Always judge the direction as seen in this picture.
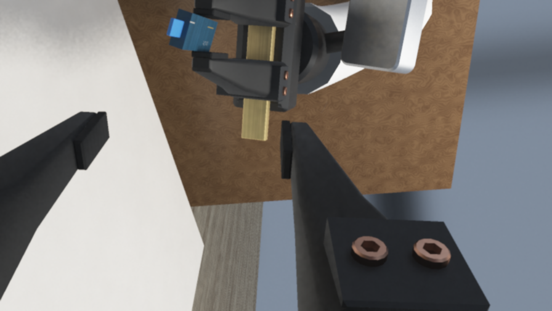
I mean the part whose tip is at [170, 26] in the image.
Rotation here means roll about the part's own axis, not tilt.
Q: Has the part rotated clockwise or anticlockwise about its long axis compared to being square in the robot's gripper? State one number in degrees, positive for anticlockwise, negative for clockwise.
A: -14
